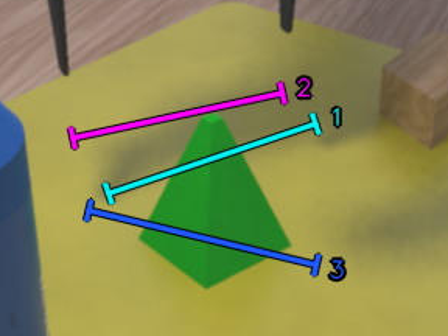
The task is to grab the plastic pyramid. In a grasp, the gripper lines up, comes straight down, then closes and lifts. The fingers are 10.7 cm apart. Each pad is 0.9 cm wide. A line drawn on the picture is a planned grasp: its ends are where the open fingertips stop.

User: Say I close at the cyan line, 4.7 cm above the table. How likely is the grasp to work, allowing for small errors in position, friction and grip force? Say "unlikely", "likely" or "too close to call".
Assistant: likely
